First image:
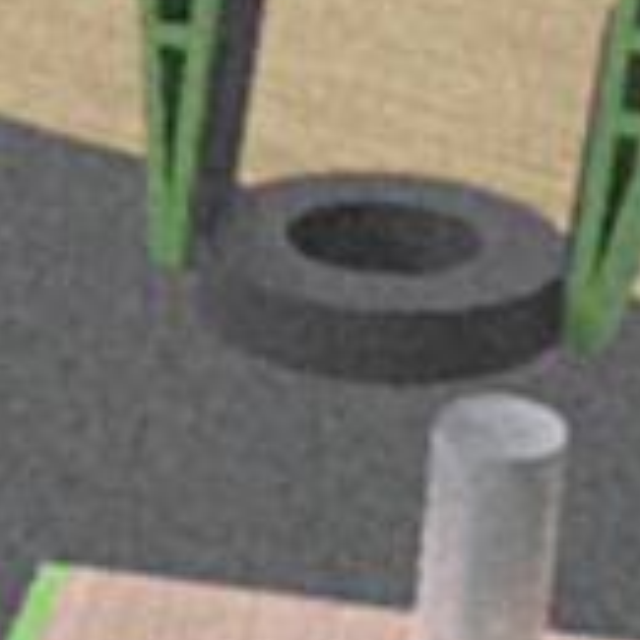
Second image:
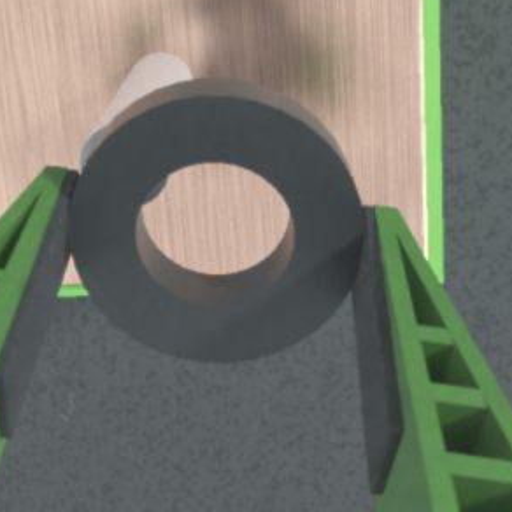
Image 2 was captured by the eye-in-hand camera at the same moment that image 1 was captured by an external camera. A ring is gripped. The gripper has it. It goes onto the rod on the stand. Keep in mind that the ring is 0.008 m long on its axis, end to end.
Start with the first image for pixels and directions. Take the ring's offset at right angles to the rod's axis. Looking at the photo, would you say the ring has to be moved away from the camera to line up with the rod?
No
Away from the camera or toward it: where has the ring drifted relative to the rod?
Away from it
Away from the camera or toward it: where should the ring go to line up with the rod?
Toward it
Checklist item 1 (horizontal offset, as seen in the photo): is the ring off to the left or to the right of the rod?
Left
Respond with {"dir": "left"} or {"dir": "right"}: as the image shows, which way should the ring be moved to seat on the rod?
{"dir": "right"}
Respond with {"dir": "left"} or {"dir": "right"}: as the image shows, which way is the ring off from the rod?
{"dir": "left"}
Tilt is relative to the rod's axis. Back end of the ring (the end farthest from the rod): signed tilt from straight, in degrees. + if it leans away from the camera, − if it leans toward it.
3°
